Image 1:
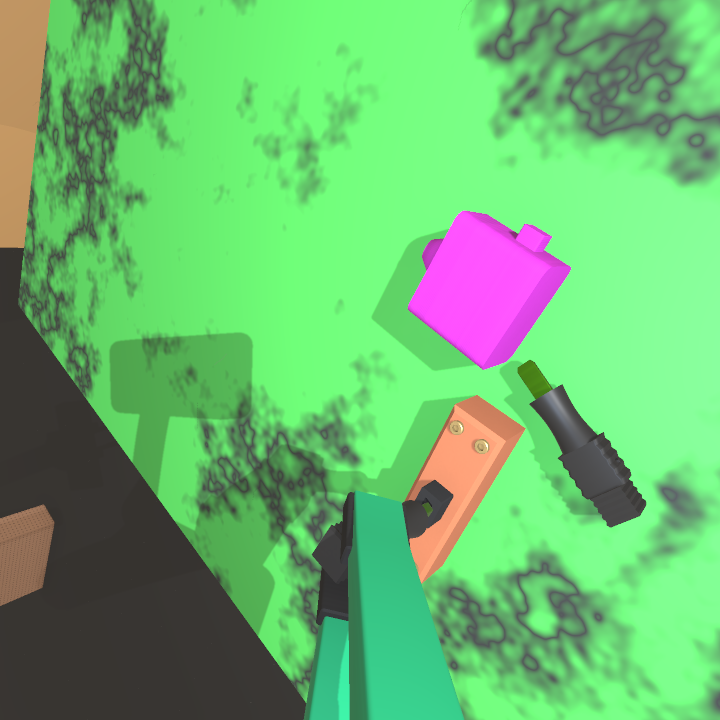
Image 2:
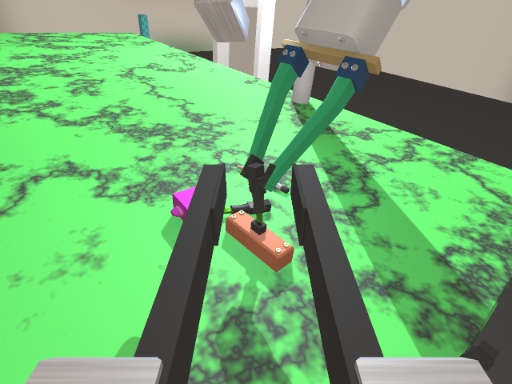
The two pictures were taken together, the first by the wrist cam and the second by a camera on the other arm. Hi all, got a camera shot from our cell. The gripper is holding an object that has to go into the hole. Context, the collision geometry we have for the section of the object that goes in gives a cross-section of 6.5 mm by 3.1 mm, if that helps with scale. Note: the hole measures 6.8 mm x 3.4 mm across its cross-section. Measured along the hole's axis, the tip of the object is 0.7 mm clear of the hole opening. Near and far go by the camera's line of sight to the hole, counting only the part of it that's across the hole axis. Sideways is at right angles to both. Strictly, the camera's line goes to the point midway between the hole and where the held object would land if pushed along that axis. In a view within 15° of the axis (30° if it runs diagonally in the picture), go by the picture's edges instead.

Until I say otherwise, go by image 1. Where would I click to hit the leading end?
(427, 511)
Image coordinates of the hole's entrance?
(425, 507)
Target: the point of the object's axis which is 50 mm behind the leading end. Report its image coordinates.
(342, 550)
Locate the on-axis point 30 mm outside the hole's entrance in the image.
(371, 544)
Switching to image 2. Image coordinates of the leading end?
(260, 221)
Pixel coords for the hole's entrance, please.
(258, 223)
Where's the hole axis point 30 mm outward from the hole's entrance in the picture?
(261, 195)
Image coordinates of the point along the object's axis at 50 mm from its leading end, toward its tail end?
(255, 170)
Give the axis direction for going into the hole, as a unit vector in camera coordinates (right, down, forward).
[-0.08, 0.83, 0.55]
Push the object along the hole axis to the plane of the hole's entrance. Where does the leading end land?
(260, 222)
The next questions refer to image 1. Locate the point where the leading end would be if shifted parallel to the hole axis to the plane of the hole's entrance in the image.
(428, 510)
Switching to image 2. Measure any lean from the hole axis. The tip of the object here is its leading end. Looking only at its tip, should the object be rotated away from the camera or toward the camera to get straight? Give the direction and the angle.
Away from the camera, 8°
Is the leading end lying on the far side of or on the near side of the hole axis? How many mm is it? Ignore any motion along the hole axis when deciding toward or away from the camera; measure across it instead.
far side, 1.1 mm
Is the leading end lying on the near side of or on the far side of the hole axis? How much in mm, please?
far side, 1.1 mm
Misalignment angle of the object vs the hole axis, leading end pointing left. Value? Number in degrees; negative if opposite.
-9
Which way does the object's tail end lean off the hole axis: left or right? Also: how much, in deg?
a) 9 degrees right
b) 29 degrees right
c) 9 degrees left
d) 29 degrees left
c
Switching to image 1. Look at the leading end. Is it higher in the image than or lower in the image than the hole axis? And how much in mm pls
lower, 1.4 mm
